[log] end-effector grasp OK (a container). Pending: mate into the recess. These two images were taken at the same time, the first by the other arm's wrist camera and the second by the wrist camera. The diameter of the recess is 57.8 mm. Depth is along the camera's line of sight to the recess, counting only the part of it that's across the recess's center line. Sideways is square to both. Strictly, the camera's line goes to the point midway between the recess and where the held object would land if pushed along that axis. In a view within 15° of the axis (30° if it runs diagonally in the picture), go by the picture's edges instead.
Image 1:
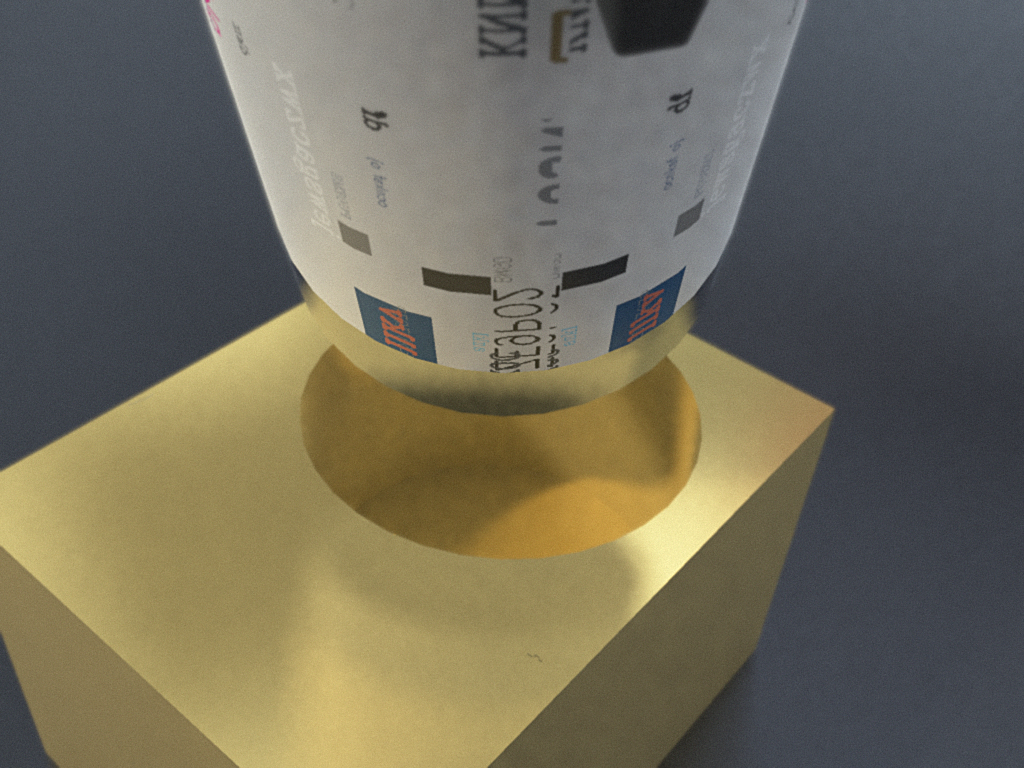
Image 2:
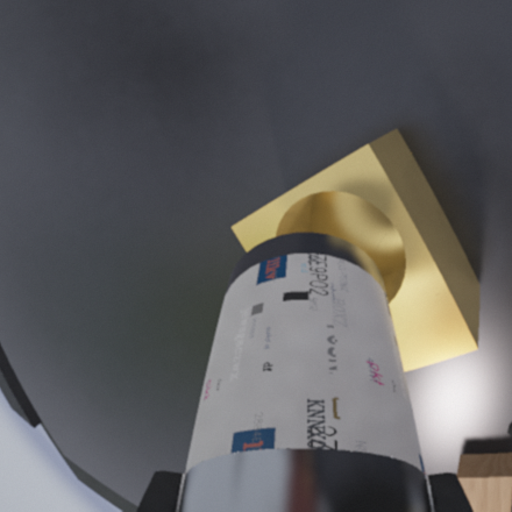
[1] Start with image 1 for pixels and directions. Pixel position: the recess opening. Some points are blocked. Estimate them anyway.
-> x=502, y=406

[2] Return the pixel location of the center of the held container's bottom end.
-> x=506, y=227

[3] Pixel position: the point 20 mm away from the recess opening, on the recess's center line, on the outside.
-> x=510, y=293

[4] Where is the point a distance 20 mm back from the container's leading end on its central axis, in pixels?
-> x=505, y=127

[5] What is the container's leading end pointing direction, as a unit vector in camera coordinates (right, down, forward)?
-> [0.00, 0.43, 0.90]

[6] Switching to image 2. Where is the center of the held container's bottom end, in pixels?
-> x=306, y=295

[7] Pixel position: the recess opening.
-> x=336, y=258

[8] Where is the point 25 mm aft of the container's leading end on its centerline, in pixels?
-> x=305, y=348

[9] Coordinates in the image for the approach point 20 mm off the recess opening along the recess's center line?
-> x=319, y=280

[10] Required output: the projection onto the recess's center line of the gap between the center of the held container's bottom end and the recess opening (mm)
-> 30

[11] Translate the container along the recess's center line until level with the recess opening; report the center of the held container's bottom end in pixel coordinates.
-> x=334, y=260

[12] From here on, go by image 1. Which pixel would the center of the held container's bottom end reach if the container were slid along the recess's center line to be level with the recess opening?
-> x=493, y=402

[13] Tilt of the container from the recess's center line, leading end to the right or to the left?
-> Right

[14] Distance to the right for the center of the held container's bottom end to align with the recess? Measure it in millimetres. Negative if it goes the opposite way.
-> 1

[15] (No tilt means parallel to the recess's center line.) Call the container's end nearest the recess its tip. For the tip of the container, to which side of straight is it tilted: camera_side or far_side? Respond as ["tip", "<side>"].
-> ["tip", "far_side"]

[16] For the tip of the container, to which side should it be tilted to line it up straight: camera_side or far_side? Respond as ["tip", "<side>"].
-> ["tip", "camera_side"]
